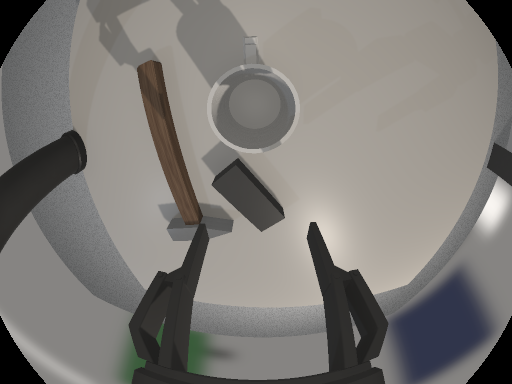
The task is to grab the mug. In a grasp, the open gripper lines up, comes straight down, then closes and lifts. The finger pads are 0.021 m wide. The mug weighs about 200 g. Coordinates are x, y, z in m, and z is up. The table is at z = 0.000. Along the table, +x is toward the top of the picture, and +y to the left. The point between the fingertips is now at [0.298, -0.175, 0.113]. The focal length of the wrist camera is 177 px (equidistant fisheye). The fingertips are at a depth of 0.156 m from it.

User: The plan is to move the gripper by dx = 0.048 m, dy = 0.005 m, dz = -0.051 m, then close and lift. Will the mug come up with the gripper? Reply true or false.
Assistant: false
